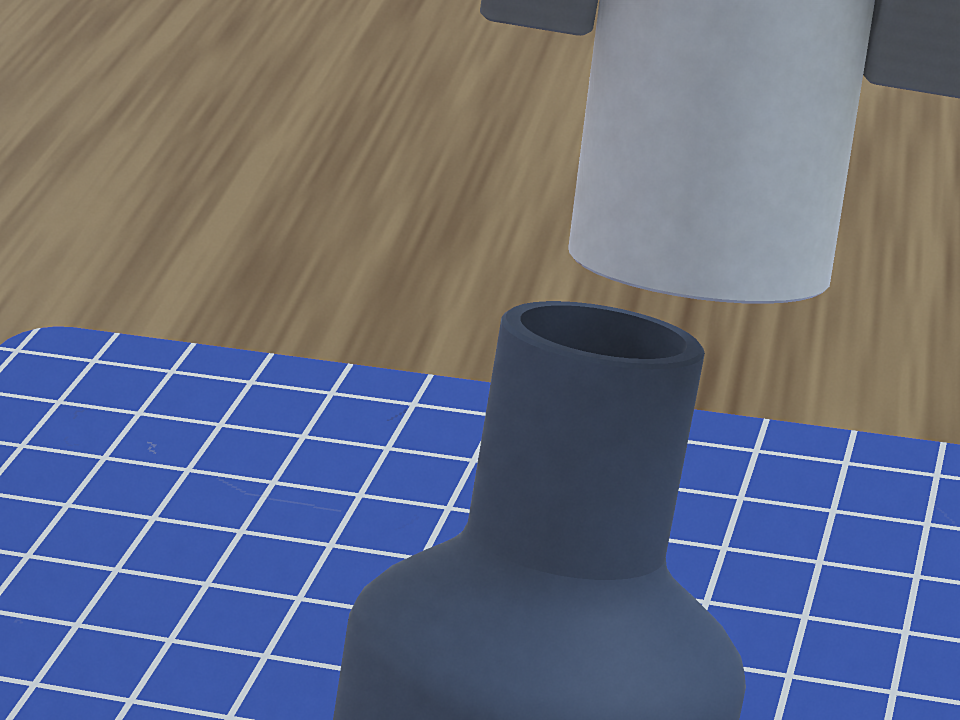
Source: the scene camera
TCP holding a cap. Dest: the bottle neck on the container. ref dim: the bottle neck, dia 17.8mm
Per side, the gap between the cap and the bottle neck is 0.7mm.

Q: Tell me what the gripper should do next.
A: Tilt the cap's tail end 3° to the right, pivoting on its leading end. Move the cap 6.9 mm to the left and 4.6 mm further from the camera. Then slide it straight on.
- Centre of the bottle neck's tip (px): (603, 331)
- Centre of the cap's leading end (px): (698, 267)
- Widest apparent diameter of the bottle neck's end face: 205 px
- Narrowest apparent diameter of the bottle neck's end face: 55 px
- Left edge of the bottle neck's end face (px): (502, 312)
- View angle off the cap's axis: 76°
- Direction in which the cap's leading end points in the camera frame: [-0.11, 0.95, 0.28]
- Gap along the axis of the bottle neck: 8.2 mm
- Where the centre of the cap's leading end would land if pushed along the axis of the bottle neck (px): (680, 360)
